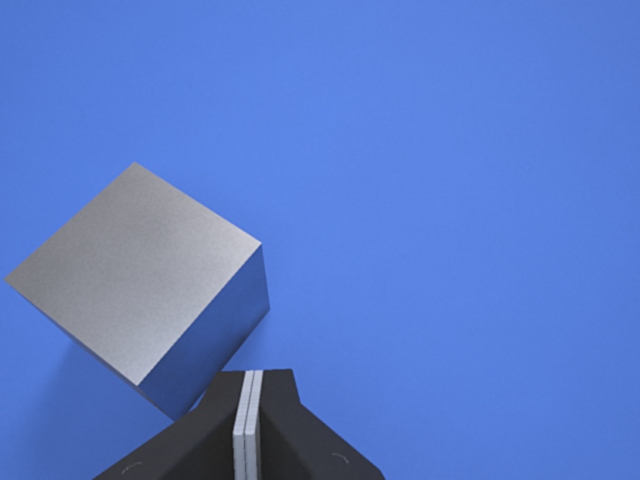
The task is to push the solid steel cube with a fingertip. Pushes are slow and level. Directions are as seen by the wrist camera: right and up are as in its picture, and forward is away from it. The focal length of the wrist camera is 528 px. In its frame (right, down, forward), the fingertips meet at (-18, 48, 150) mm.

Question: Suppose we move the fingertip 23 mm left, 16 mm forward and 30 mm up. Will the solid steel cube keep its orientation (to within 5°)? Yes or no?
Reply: No

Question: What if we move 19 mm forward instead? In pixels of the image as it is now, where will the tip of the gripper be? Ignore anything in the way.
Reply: (263, 390)

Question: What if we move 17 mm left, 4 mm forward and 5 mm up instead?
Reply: (200, 389)
